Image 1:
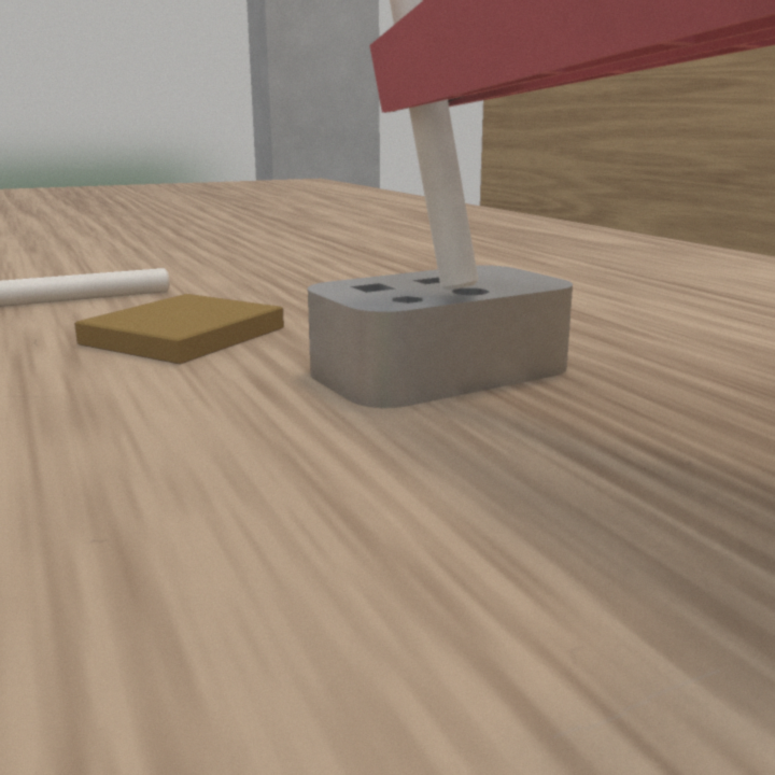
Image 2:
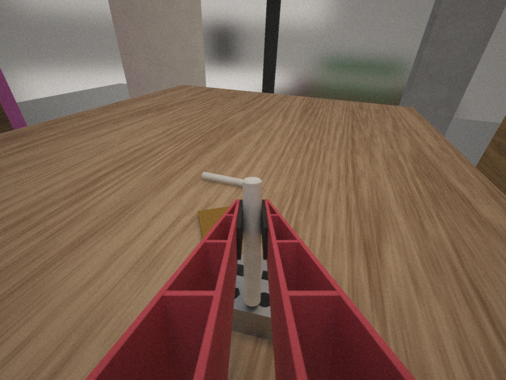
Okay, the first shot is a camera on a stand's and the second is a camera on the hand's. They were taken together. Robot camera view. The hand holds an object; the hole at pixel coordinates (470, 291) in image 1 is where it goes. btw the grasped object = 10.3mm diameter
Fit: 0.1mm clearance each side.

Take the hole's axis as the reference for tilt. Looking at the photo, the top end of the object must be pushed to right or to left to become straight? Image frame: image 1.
right
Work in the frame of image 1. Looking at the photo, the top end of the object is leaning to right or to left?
left
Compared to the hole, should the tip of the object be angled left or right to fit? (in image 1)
Left.
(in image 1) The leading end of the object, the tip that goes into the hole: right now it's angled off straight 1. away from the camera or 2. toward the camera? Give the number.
2
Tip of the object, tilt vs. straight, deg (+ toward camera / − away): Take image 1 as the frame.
8°
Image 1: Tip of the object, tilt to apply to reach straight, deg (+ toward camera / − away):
-8°
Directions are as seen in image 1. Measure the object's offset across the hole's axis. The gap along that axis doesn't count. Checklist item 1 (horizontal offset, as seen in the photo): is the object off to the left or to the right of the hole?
Left
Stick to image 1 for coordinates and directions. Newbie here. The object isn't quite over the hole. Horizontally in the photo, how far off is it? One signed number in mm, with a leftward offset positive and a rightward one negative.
+3 mm
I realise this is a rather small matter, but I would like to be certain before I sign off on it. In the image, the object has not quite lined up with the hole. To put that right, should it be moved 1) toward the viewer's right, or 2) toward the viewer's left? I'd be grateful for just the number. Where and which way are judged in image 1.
1
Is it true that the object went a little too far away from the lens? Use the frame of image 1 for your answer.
No
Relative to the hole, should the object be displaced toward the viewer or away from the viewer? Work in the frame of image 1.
Away from the viewer
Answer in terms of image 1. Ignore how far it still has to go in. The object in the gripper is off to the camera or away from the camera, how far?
To the camera, 8 mm.
